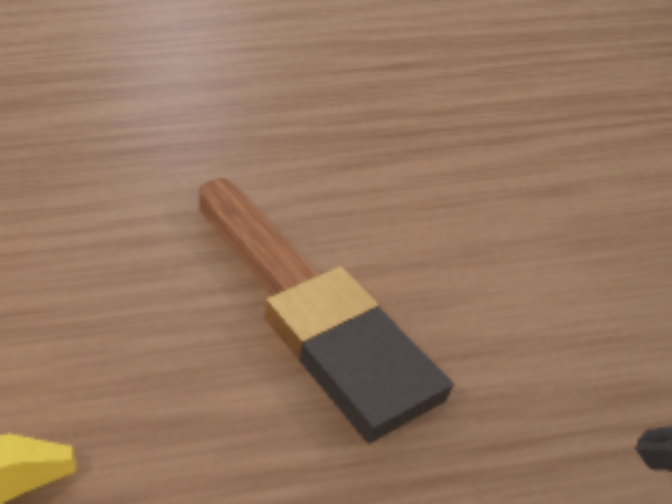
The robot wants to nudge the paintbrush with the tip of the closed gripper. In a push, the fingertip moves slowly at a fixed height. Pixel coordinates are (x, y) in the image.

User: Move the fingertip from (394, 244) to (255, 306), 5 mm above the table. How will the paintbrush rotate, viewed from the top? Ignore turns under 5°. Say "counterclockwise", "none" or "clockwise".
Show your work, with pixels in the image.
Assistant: In the image, it goes mostly left.
The center of mass is at (310, 301).
The push's line passes above the center of mass.
Pushing left, above the center of mass, turns it counterclockwise.
Answer: counterclockwise
